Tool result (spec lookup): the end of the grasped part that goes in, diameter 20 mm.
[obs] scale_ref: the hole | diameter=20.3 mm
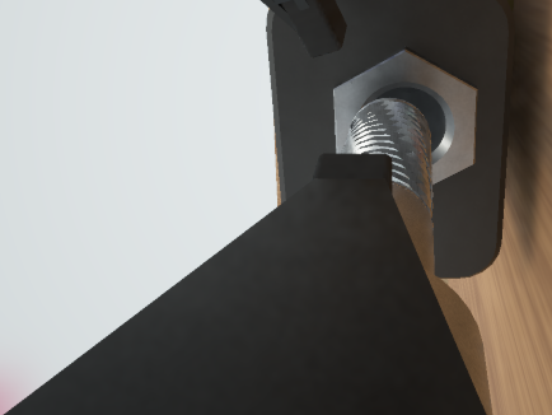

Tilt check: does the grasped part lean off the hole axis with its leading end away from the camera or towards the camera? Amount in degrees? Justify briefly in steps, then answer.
Leading end at [390, 134]
10 mm back along its center line: [387, 151]
If it were straight, that would be at [388, 152]
The difference has a component of 1.7 px towards the camera
At about 3.99 px/mm, that's 1.7 / 3.99 = 0.4 mm
Its back end leans asin(0.4 / 10) = 2° that way, so its leading end points away from the camera
Answer: Away, 2°
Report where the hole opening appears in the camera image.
[405, 128]
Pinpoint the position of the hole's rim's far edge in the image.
[402, 164]
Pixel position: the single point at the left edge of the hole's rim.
[364, 125]
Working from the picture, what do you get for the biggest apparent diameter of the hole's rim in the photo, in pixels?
82 px
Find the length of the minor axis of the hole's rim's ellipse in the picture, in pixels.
75 px
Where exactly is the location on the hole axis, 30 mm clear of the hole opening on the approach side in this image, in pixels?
[402, 187]
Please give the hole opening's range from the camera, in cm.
15.1 cm
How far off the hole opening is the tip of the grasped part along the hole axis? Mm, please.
3.8 mm
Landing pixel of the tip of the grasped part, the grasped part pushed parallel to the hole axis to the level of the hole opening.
[390, 128]
